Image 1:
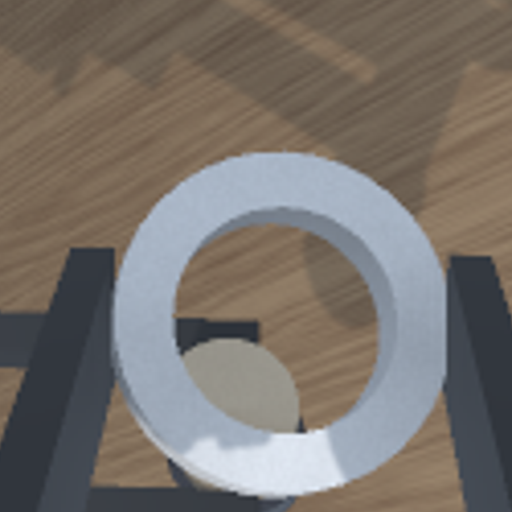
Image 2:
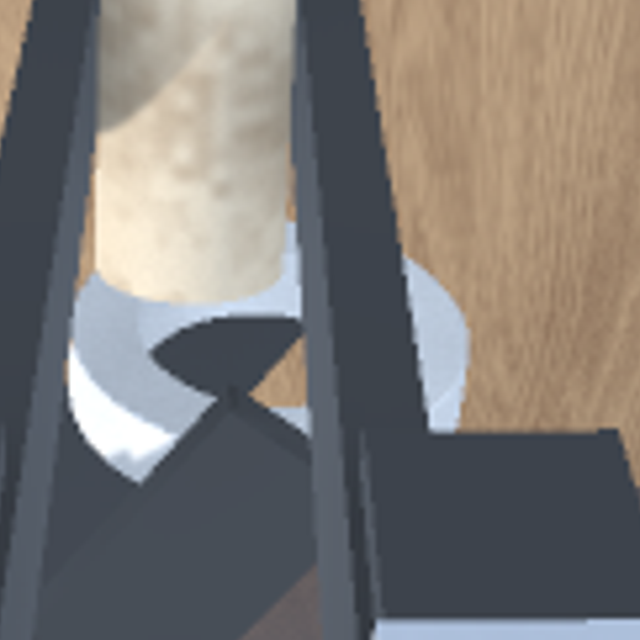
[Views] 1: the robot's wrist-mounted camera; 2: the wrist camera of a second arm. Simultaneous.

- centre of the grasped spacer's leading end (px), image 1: (273, 330)
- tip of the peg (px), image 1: (227, 409)
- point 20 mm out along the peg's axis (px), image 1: (222, 387)
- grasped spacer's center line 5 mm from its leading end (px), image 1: (280, 324)
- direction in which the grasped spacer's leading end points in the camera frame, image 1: [-0.17, 0.25, 0.95]
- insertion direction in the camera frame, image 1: [0.01, 0.27, 0.96]
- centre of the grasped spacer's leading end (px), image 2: (270, 325)
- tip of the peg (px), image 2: (189, 265)
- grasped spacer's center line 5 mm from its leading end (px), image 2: (267, 361)
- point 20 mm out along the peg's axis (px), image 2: (183, 432)
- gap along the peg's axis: 0.97 cm
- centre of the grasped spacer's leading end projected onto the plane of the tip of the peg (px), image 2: (274, 244)
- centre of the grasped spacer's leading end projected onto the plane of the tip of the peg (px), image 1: (273, 343)
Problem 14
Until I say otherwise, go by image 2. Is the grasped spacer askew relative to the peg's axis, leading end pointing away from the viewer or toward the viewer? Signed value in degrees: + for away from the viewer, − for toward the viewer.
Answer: -11
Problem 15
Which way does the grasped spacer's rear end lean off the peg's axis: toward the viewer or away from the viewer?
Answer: away
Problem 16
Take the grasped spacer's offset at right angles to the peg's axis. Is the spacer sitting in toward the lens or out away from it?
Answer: out
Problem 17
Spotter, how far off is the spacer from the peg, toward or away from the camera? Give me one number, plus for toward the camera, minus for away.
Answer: -6.5 mm
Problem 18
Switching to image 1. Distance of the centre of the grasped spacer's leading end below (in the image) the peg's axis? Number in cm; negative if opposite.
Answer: -0.90
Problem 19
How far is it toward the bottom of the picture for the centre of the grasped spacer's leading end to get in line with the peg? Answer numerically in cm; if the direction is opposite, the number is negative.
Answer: 0.90
